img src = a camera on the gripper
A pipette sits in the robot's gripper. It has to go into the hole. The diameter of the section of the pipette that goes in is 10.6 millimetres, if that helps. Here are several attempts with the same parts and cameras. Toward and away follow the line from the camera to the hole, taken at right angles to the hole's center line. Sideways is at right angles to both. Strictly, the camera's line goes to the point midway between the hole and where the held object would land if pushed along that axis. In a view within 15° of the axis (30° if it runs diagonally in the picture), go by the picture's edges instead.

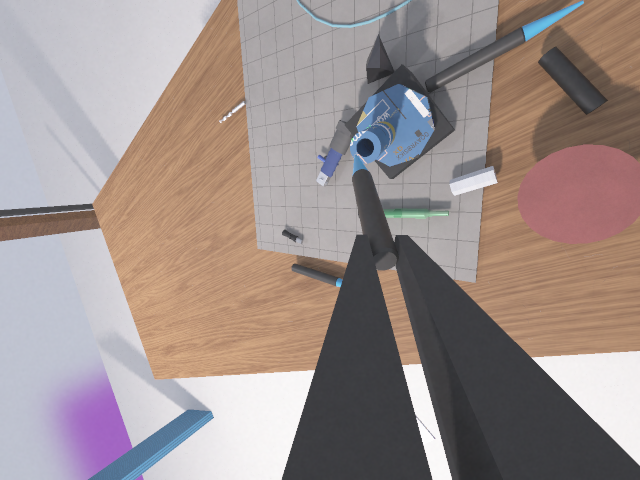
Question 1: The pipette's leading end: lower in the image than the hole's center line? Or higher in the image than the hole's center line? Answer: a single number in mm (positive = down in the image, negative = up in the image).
0.6
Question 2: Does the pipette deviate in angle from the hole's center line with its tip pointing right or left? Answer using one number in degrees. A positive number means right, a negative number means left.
-22
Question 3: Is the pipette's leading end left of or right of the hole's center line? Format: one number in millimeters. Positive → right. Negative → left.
1.0
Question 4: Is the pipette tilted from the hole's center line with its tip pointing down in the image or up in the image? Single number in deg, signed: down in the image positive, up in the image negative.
-8
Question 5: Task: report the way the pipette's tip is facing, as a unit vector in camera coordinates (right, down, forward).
[0.00, -0.60, 0.80]

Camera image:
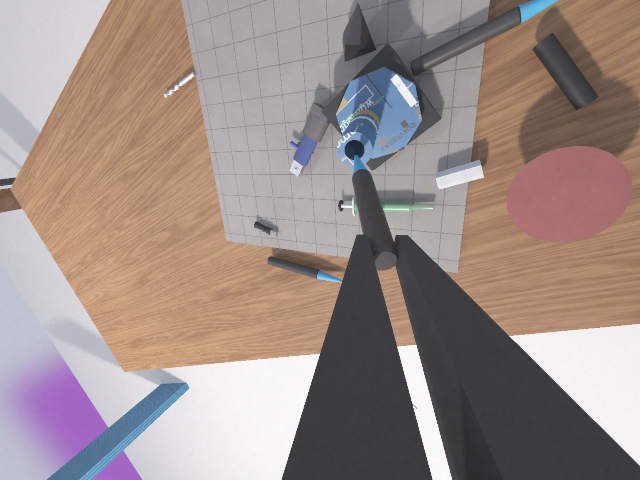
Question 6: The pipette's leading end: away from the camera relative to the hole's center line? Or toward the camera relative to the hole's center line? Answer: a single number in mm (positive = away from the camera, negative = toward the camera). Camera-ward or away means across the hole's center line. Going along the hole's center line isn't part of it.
3.1
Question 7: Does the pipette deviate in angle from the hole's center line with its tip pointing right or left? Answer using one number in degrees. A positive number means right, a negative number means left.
-13
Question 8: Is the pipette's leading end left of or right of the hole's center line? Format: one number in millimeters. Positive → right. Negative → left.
2.5
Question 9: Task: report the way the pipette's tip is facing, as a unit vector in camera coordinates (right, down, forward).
[0.00, -0.60, 0.80]

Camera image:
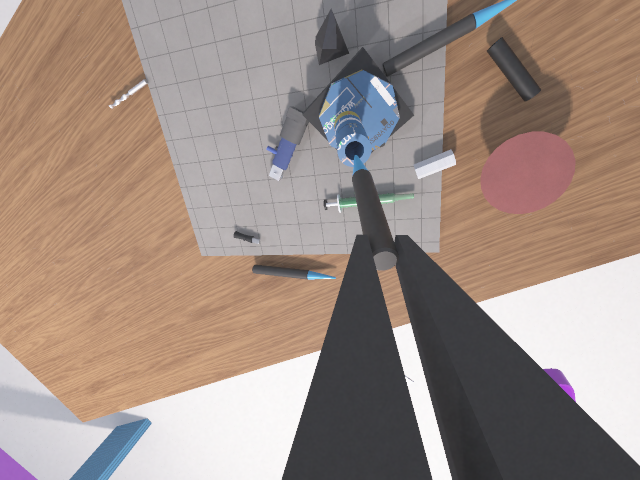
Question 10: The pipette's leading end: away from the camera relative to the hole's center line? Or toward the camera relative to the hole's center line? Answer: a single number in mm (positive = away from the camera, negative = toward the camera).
0.0
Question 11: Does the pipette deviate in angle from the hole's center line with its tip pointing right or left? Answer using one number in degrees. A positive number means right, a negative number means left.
0
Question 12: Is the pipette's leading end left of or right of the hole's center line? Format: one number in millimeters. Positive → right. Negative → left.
0.0
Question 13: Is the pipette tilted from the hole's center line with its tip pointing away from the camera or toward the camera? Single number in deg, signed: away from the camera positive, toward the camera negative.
0
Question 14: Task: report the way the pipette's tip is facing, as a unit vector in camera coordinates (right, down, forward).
[0.00, -0.60, 0.80]

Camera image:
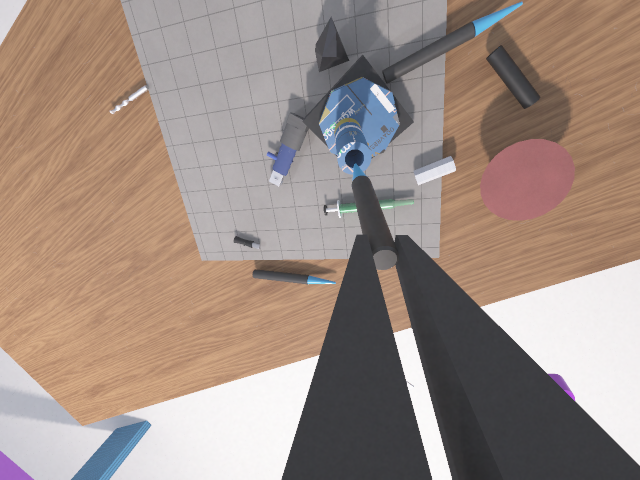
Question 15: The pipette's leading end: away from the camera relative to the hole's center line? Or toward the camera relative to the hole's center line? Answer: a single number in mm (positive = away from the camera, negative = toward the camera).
1.3
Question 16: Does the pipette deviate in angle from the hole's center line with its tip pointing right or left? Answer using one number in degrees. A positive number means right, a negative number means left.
-1
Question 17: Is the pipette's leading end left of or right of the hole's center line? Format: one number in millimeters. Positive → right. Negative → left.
-0.4
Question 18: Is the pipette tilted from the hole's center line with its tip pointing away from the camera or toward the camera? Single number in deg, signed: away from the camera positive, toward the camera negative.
3
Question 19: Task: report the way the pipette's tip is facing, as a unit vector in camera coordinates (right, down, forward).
[0.00, -0.55, 0.83]

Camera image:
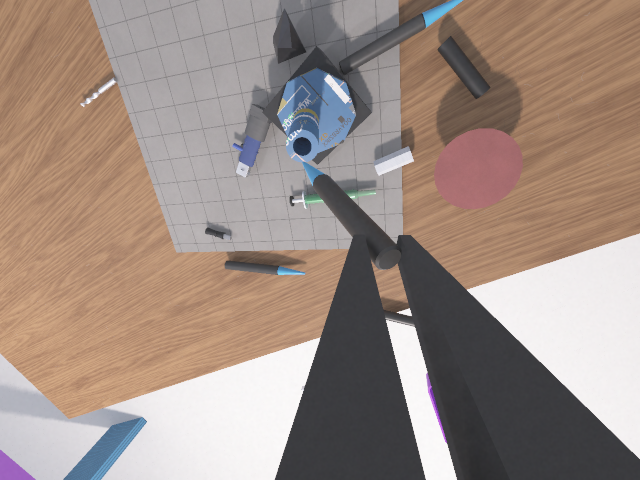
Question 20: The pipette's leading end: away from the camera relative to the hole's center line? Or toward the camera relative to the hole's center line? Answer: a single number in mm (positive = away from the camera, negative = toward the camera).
2.1
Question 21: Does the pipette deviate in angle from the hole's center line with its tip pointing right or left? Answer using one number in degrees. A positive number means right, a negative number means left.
-20
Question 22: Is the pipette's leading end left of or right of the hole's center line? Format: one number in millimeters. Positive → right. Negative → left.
2.4
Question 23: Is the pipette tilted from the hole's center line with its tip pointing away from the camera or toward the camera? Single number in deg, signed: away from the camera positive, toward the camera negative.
5
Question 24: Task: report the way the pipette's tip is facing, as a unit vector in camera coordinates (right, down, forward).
[-0.35, -0.55, 0.76]

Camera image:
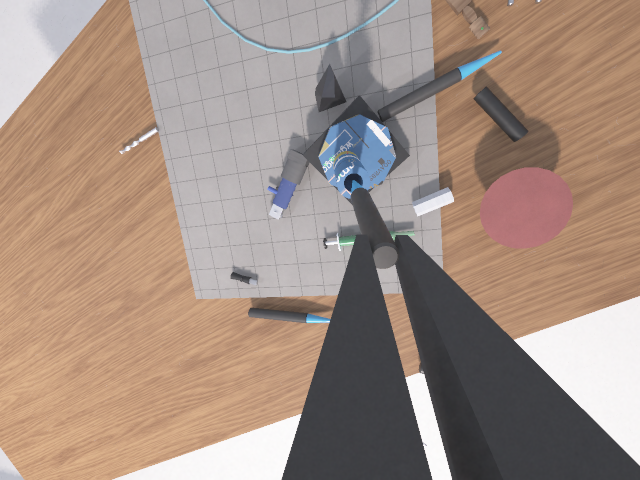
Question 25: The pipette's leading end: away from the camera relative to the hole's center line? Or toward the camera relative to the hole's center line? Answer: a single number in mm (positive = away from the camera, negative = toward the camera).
-1.2
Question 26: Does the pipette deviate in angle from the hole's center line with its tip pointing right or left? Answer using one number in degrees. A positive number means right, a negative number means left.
0
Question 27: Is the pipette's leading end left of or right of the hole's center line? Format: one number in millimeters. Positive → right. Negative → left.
0.5
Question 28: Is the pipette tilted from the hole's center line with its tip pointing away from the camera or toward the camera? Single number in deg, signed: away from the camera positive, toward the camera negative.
0
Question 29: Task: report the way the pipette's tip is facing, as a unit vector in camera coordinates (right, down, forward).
[0.00, -0.45, 0.89]

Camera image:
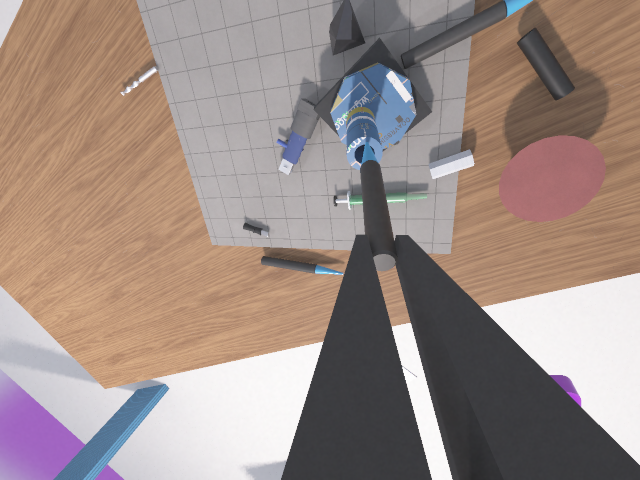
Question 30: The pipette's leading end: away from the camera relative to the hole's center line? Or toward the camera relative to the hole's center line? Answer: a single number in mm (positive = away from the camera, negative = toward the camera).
-7.1
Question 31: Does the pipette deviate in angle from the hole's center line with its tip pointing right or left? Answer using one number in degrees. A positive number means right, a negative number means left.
0
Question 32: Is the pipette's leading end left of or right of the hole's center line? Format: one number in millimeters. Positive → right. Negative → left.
2.5
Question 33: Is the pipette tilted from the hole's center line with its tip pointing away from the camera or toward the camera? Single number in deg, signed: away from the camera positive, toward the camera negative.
-1
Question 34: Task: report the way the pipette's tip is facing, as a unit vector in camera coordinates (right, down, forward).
[0.07, -0.67, 0.74]

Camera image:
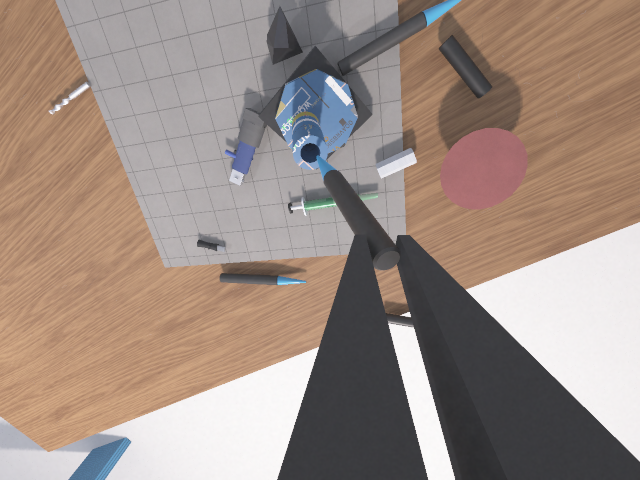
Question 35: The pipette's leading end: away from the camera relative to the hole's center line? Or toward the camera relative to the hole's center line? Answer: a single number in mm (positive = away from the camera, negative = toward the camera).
1.1
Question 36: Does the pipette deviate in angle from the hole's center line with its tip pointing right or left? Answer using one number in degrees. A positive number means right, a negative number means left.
-9
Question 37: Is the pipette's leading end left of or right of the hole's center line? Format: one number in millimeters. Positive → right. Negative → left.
4.4
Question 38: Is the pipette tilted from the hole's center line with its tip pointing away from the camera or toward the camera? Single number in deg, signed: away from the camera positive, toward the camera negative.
-2
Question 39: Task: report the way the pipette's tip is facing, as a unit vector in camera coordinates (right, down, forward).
[-0.25, -0.59, 0.77]
